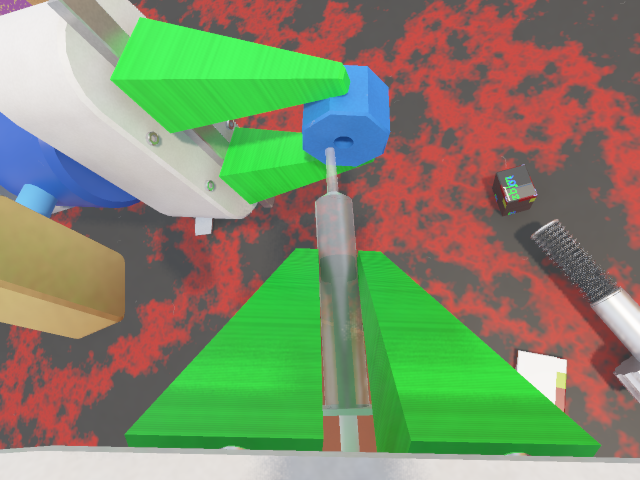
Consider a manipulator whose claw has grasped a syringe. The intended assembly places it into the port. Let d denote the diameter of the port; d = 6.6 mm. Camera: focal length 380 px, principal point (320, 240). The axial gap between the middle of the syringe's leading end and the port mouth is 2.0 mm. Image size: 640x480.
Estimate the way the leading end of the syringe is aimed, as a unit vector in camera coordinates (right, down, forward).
[-0.05, -0.94, 0.33]
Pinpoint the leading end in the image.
(330, 149)
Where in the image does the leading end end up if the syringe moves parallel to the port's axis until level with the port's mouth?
(330, 144)
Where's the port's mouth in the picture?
(343, 142)
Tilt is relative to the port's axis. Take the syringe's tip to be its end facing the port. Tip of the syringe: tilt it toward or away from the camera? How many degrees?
Away, 4°
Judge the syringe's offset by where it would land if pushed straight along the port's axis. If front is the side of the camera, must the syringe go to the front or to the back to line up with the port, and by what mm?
To the front, 1.3 mm.
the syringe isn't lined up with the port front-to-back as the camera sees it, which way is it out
back, away from the camera
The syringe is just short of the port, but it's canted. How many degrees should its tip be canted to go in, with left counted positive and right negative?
-5°
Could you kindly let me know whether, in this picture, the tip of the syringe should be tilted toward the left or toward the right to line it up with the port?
The tip should be tilted toward the right.
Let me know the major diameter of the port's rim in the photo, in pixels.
20
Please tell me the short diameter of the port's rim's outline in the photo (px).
12
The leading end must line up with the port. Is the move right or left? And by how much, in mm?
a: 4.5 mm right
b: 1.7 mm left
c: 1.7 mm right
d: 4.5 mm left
a
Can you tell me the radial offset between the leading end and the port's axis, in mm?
4.7
